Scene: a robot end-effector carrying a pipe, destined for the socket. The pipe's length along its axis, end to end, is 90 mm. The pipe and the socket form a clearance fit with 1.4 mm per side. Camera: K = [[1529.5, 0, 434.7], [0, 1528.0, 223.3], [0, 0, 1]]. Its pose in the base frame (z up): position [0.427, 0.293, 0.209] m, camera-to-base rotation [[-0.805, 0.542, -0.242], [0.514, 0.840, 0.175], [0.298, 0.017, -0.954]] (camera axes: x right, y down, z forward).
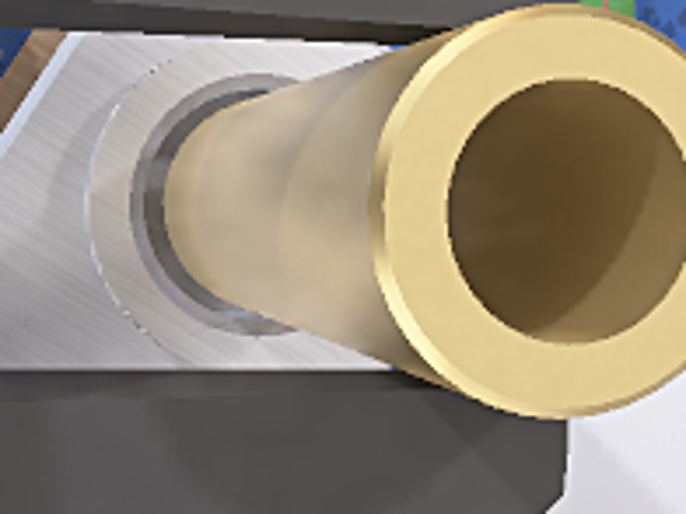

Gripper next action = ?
It's lined up and straight, so guide it straight in.

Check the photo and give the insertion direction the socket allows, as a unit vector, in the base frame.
[0.00, 0.00, -1.00]

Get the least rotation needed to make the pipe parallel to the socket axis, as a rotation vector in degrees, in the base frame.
[0, 0, 0]

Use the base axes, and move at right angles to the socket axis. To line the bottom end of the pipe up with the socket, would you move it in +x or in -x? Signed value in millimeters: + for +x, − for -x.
+0.4
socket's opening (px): (262, 205)
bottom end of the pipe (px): (269, 204)
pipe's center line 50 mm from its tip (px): (386, 207)
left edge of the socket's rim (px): (145, 205)
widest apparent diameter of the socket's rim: 232 px
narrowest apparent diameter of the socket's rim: 228 px
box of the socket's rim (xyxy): [145, 89, 374, 320]
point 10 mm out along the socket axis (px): (280, 205)
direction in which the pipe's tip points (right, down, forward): [-0.30, -0.02, 0.96]
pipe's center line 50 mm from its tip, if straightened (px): (387, 207)
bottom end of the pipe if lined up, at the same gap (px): (266, 205)
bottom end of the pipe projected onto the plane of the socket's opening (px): (266, 204)
